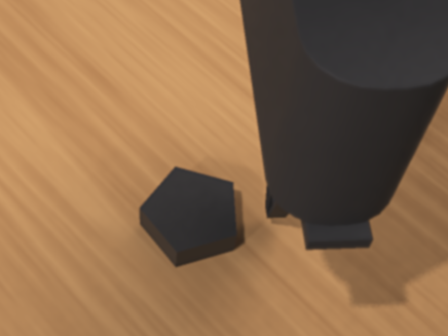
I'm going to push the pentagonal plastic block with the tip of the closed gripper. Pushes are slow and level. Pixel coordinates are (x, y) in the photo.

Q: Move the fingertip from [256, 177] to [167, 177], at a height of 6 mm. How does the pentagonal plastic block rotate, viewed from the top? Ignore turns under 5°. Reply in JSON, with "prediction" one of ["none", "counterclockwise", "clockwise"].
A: {"prediction": "counterclockwise"}
